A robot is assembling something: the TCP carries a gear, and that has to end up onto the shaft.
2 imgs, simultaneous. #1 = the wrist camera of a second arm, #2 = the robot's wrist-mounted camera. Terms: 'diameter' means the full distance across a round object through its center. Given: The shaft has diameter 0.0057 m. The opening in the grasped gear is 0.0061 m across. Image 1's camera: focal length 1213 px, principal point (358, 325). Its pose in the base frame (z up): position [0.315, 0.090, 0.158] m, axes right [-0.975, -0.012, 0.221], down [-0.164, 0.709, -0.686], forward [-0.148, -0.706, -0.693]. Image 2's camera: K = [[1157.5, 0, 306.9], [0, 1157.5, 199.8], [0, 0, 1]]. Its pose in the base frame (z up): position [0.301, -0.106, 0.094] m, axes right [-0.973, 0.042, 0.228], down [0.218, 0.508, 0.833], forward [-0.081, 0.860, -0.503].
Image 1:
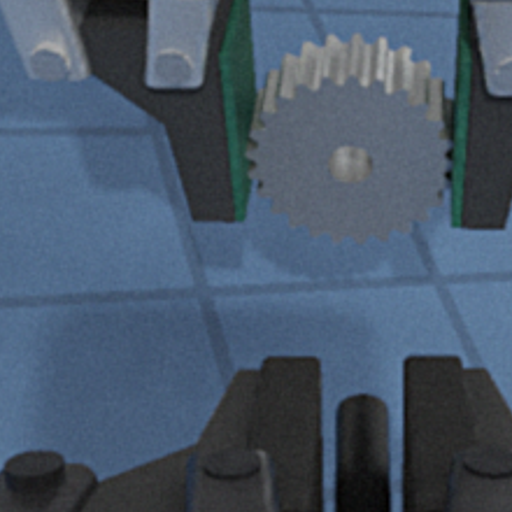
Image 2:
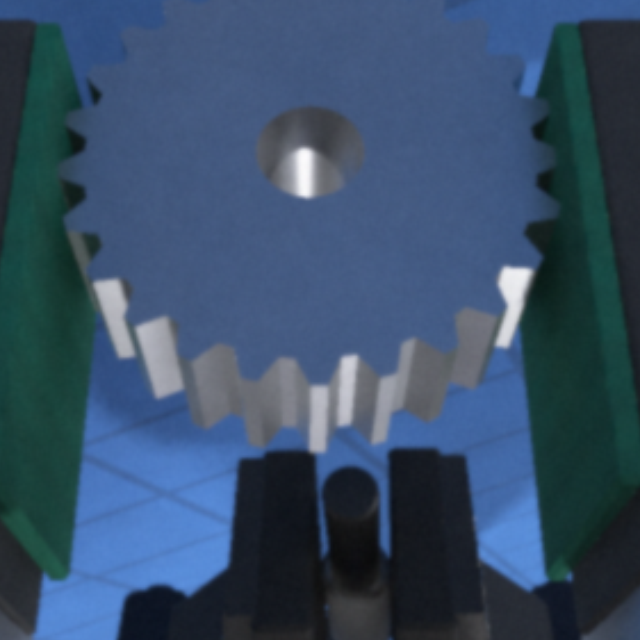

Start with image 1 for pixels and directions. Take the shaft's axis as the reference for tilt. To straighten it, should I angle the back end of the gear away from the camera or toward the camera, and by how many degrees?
Away from the camera, 3.0 degrees
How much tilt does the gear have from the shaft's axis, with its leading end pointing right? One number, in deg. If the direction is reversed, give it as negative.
-3.2
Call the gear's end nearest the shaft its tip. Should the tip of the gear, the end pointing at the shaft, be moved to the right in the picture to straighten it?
Yes
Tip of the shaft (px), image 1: (362, 410)
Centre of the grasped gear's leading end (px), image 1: (350, 165)
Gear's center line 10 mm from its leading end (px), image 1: (354, 122)
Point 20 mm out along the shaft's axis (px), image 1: (361, 289)
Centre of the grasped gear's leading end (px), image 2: (309, 237)
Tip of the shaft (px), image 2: (350, 492)
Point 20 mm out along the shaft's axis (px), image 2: (344, 407)
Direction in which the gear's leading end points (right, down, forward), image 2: [0.00, 0.52, 0.86]
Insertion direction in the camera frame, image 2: [0.06, 0.56, 0.83]
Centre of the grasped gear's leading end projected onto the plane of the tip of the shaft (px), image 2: (335, 492)
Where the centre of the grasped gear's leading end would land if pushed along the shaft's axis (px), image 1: (349, 410)
